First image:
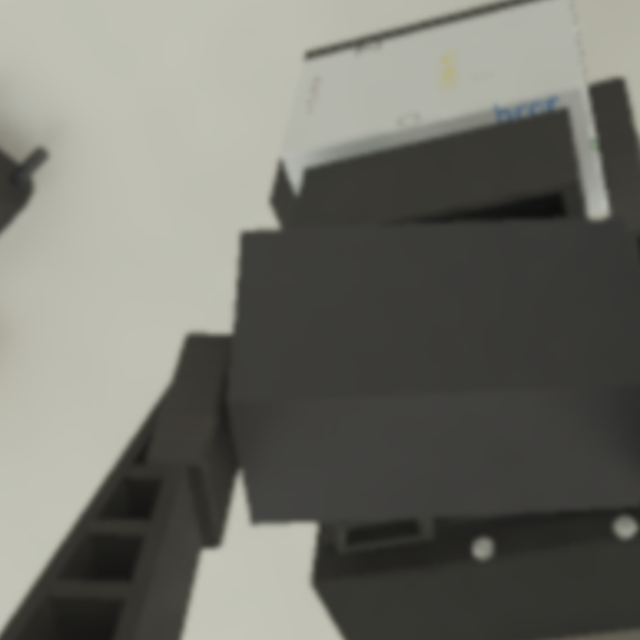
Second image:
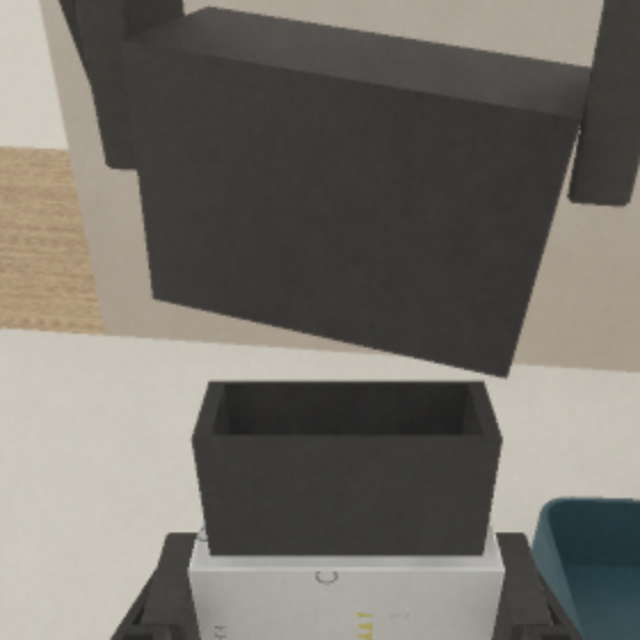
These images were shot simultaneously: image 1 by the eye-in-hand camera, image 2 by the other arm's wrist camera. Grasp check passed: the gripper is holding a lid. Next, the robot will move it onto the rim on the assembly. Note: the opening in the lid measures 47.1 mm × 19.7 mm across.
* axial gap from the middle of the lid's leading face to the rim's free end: 14.6 mm
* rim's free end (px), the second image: (346, 408)
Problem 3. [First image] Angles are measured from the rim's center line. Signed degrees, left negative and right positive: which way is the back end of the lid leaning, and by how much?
+6°
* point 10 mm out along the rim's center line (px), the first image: (442, 301)
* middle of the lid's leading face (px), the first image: (431, 288)
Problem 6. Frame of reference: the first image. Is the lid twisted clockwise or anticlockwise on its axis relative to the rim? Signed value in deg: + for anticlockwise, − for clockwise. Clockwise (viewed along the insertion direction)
-16
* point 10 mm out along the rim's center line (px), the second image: (347, 347)
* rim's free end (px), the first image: (443, 261)
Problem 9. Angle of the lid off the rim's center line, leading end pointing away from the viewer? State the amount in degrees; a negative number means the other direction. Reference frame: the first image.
-5
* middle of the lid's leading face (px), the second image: (347, 300)
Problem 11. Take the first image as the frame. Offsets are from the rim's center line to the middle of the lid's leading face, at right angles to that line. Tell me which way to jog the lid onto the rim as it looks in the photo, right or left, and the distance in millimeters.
Right, 1.7 millimeters
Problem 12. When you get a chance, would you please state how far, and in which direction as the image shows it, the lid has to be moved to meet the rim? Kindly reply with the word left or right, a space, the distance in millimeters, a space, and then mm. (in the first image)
right 1.7 mm
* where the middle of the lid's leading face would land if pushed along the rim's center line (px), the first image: (434, 230)
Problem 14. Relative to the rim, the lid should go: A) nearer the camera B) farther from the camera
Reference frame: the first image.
B
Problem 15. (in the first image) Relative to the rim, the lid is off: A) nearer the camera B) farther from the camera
A
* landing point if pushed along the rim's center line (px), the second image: (347, 389)
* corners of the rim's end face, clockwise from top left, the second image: (208, 380), (484, 380), (503, 438), (190, 438)
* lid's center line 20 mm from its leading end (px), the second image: (360, 154)
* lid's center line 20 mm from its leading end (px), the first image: (443, 393)
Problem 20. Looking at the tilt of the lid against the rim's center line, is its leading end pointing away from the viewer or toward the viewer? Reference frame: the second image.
away
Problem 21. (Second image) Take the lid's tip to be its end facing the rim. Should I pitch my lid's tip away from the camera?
No.
